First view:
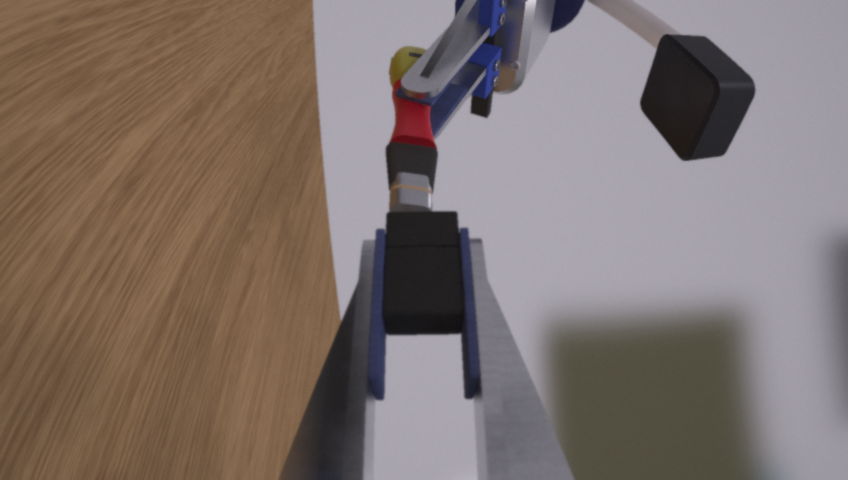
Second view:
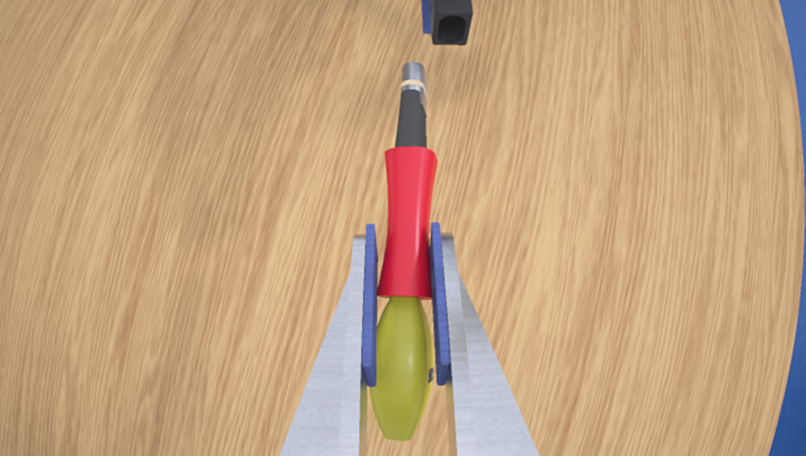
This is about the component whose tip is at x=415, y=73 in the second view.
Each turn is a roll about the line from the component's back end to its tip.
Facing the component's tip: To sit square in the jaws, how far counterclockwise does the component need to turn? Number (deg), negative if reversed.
11.1
